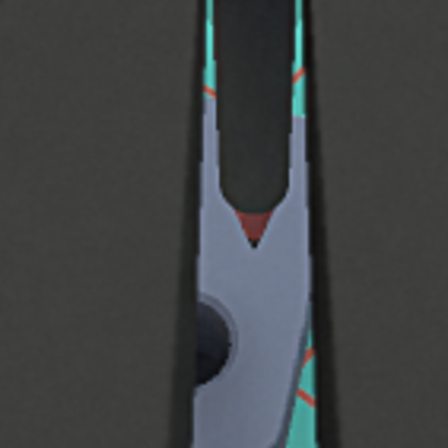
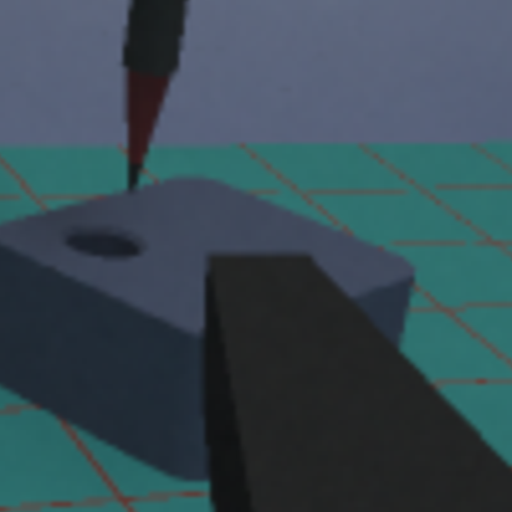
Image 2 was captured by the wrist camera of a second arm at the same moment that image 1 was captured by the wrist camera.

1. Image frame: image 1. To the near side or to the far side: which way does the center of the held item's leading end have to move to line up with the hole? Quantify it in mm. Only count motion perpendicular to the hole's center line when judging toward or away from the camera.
7.0 mm to the near side

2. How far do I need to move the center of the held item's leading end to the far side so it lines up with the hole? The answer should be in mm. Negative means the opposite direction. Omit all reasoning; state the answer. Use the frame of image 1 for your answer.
-7.0

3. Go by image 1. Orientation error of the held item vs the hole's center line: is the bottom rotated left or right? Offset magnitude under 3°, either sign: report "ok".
ok

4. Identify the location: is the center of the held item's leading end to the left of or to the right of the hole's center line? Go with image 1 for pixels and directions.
Right
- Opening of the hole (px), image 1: (185, 341)
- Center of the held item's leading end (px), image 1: (254, 245)
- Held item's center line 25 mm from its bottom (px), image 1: (254, 155)
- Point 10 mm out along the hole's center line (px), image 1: (182, 313)
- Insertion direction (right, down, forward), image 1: [0.00, 0.56, 0.83]
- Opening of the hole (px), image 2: (103, 240)
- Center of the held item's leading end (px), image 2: (131, 191)
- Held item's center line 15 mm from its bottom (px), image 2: (146, 89)
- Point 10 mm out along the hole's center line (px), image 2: (112, 177)
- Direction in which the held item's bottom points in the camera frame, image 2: [-0.12, 0.90, 0.42]
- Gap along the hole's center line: 12.2 mm
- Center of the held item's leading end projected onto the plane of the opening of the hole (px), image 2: (119, 271)
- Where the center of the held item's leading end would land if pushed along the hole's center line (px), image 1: (254, 282)

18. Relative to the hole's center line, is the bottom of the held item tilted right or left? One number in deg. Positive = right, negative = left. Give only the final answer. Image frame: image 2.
0
